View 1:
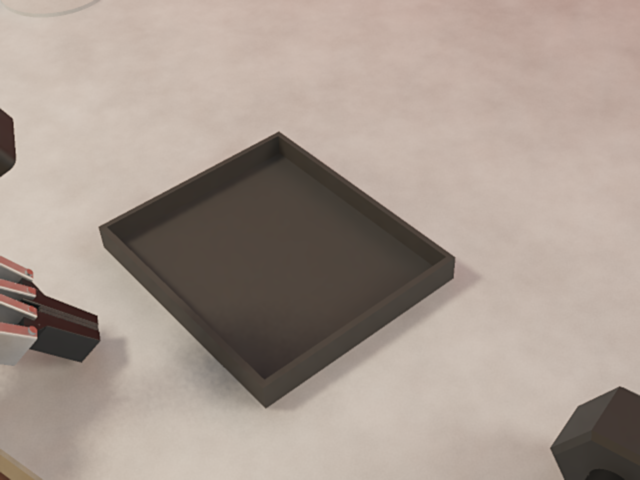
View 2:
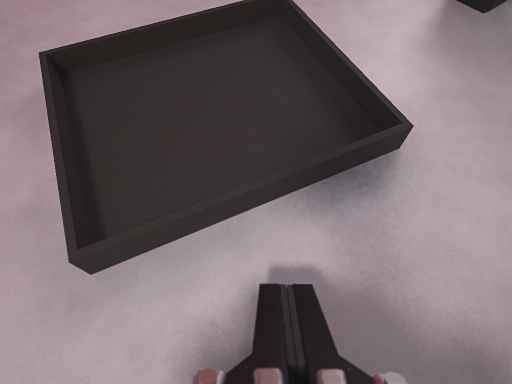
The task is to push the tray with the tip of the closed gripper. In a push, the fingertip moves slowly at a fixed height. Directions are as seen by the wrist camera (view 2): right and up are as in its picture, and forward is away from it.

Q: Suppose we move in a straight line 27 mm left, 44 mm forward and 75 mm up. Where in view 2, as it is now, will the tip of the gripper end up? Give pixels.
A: (227, 137)

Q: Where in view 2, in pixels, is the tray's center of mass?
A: (211, 104)

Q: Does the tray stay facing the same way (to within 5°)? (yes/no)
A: yes
